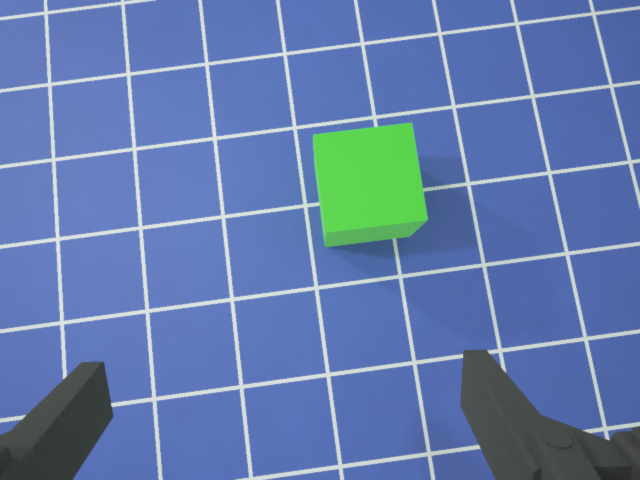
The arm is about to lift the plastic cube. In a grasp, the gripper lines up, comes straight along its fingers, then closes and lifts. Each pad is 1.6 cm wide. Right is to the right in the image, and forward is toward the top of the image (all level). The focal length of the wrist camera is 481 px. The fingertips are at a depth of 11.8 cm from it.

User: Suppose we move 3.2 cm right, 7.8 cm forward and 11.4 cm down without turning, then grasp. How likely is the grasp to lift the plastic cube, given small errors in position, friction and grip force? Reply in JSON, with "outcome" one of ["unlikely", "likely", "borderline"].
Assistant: {"outcome": "likely"}

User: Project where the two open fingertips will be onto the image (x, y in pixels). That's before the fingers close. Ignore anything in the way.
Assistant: (281, 196) and (453, 190)

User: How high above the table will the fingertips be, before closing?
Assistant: 3.3 cm

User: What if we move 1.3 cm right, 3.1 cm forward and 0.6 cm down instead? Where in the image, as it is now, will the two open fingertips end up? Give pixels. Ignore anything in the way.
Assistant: (174, 268) and (498, 258)

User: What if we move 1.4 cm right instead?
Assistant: (164, 390) and (517, 379)

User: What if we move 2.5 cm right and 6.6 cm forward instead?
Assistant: (219, 134) and (544, 123)
